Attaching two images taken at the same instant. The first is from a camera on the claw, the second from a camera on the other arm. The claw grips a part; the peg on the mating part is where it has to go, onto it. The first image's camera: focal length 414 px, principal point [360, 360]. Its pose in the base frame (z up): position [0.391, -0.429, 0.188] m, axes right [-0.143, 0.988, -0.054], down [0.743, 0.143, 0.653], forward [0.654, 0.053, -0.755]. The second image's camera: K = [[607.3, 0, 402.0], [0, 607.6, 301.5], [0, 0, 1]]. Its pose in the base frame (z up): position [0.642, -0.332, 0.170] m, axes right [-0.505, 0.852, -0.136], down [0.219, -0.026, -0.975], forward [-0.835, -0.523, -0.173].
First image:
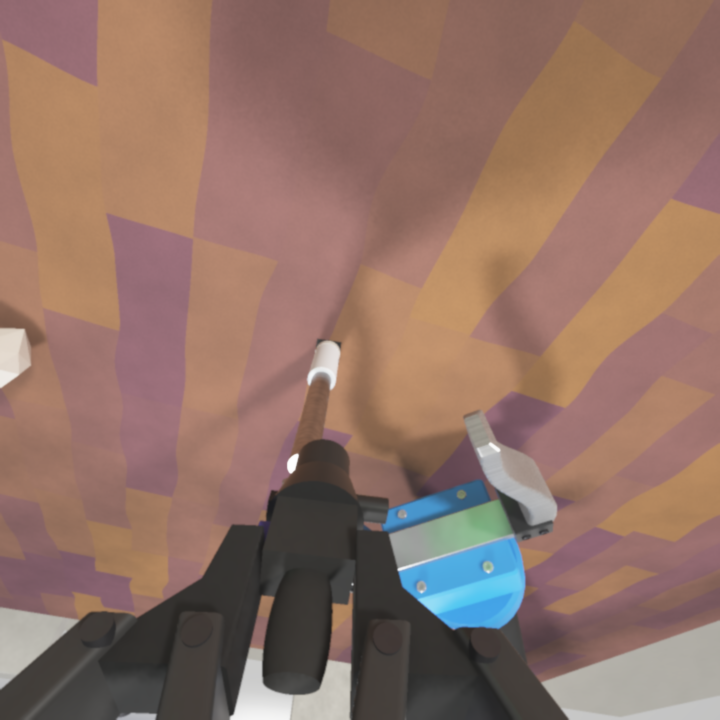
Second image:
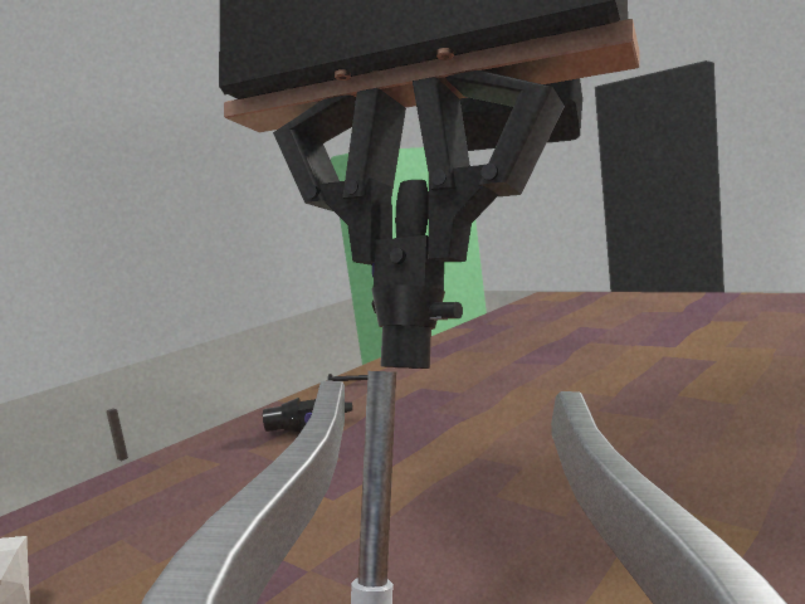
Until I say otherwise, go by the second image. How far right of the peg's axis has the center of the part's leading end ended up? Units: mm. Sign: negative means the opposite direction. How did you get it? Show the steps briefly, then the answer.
Leading end at [405, 367], peg at [382, 371]
Gap along the axis ≈ 1.4 mm
Pushed straight on, it lands at [404, 372]
Its miss has a component of 22.6 px right
Scale that way ≈ 3.28 px/mm
Offset = 22.6 / 3.28 = 6.9 mm
Answer: 6.9
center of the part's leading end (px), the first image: [323, 461]
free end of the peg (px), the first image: [302, 466]
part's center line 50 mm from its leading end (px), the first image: [299, 630]
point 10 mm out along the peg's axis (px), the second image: [383, 338]
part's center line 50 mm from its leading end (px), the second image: [411, 208]
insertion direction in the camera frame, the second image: [-0.04, 0.99, -0.12]
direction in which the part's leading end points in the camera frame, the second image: [-0.04, 0.99, -0.12]
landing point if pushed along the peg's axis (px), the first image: [324, 458]
